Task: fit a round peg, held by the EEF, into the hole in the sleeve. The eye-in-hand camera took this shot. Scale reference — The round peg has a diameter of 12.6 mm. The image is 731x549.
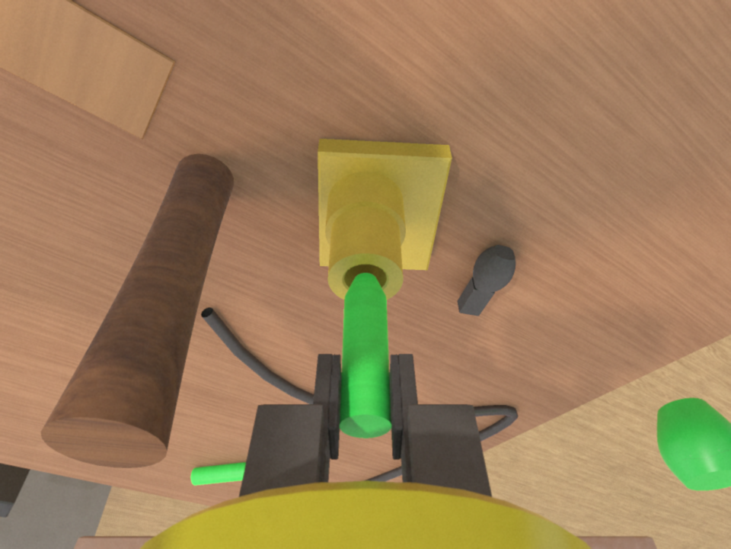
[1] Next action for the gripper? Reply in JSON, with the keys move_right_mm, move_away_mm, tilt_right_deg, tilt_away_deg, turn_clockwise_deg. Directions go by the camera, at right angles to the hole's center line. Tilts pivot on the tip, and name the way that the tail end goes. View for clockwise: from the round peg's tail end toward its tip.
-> {"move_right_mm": 0.0, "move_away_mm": 0.0, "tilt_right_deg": 0, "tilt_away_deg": 0, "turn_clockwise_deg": 0}
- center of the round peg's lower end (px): (365, 280)
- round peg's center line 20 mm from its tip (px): (365, 333)
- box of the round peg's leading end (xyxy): [354, 273, 376, 288]
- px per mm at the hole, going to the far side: 2.2
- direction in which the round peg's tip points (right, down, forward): [0.00, -0.73, 0.68]
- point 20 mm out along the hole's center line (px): (365, 332)
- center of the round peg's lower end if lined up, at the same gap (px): (365, 280)
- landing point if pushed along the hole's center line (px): (365, 280)
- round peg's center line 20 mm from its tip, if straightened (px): (365, 333)
